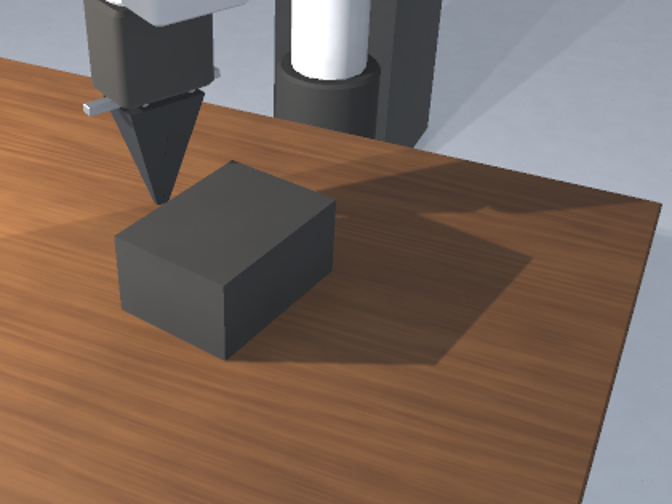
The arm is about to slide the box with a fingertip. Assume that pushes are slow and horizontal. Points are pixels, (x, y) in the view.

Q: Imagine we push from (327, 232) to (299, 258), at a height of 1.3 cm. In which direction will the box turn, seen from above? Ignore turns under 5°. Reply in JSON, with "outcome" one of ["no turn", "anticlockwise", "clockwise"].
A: {"outcome": "clockwise"}
